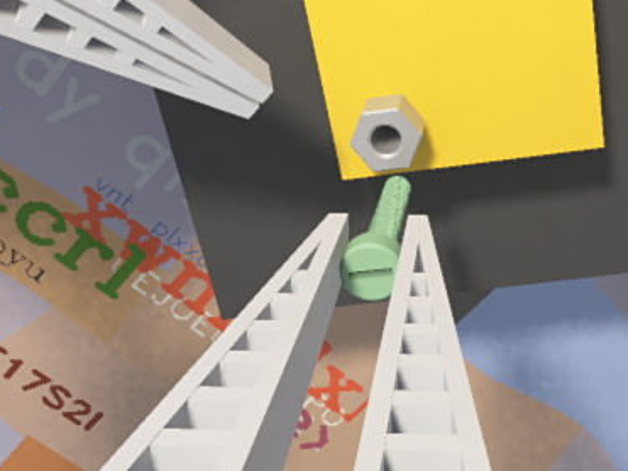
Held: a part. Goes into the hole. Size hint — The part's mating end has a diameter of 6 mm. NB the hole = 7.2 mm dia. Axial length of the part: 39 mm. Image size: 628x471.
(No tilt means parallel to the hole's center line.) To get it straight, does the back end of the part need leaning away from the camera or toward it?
Away from the camera
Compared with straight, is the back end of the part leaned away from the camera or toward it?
Toward the camera
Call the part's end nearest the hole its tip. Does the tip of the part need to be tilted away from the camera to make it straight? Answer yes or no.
no
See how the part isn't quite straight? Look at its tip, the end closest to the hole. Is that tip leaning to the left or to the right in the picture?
Right
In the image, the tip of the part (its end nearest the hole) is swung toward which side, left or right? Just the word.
right
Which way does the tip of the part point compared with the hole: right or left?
Right
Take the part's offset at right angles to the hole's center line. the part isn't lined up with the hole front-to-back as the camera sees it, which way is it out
back, away from the camera
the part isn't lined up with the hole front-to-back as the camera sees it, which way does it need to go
forward, toward the camera
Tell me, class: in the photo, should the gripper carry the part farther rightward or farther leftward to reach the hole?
It should carry it farther leftward.
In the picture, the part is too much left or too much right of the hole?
Too much right
